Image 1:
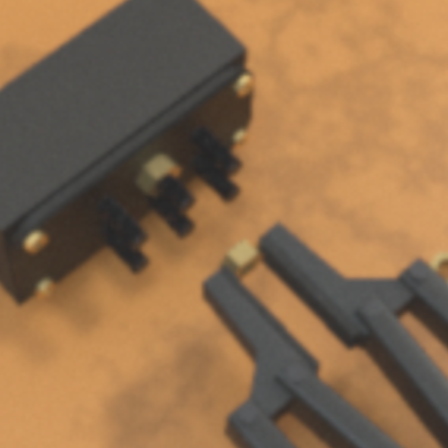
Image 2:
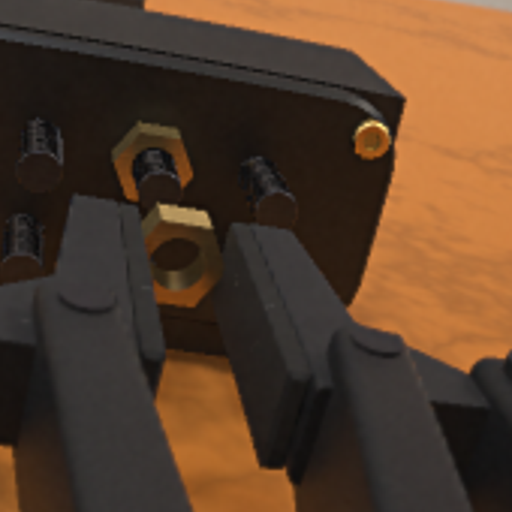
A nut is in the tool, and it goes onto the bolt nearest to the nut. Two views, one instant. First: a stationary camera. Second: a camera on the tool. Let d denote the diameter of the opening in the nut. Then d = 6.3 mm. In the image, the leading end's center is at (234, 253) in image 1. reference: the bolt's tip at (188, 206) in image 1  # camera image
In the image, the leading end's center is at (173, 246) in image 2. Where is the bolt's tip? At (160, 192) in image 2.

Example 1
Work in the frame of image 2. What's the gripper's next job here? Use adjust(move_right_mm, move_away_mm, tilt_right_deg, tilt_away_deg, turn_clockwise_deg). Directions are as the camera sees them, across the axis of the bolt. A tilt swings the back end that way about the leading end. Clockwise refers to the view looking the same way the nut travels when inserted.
adjust(0.1, -0.1, 0, 0, 0)
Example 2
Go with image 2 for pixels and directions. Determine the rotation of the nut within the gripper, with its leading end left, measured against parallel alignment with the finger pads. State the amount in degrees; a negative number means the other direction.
0.0
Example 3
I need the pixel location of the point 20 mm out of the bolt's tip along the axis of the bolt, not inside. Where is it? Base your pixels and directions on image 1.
(242, 261)
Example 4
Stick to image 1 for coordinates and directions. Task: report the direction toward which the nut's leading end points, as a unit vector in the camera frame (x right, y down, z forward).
[-0.65, -0.68, 0.35]
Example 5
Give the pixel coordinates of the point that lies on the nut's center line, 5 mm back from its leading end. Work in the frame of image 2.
(177, 264)
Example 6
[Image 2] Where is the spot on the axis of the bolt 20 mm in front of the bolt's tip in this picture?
(176, 254)
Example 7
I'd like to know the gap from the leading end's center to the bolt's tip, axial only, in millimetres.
17
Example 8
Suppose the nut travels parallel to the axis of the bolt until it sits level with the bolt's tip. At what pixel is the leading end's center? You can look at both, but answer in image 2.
(159, 193)
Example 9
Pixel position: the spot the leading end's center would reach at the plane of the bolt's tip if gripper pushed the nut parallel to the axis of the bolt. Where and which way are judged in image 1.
(188, 206)
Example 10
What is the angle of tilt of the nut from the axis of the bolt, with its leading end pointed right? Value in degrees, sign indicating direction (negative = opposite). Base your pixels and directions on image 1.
0.1
